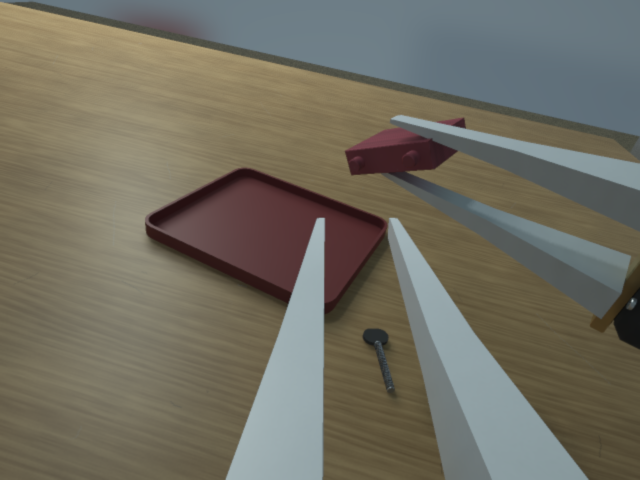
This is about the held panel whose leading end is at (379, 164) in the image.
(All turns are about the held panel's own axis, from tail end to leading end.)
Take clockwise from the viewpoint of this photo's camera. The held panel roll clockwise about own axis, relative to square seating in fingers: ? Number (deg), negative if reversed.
-27
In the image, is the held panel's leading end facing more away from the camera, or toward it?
Toward
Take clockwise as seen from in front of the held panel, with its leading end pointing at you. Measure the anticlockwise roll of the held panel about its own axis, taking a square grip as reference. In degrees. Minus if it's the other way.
27
